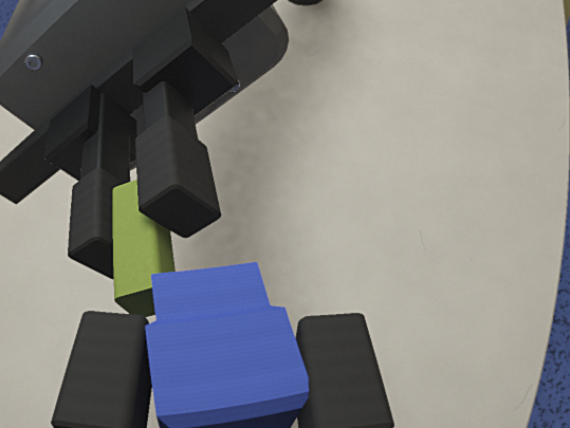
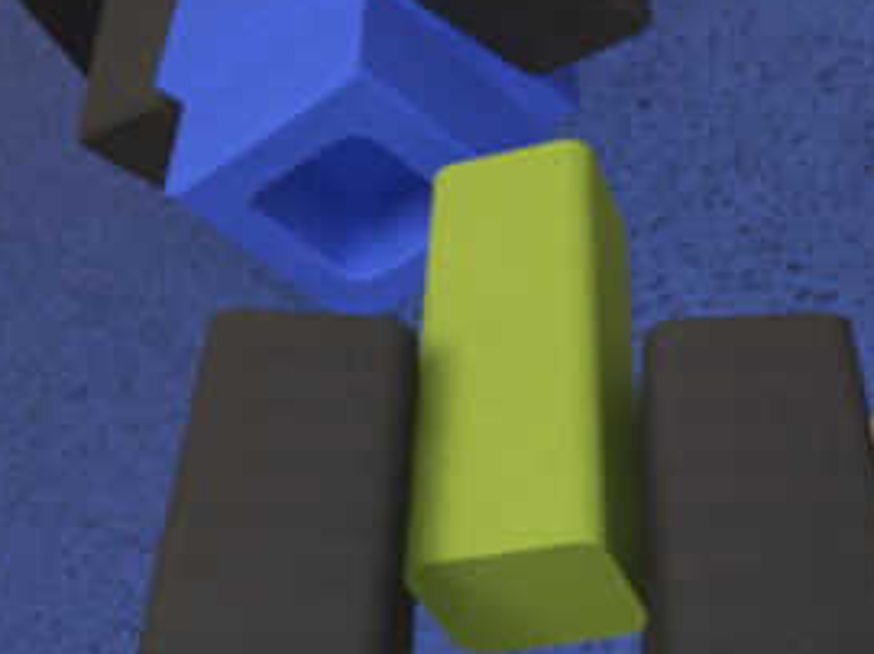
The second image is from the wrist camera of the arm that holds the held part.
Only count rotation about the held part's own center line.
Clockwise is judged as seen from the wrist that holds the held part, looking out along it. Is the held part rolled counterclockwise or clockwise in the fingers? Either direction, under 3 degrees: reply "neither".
counterclockwise

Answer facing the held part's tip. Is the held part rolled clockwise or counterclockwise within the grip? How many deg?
clockwise, 18 degrees
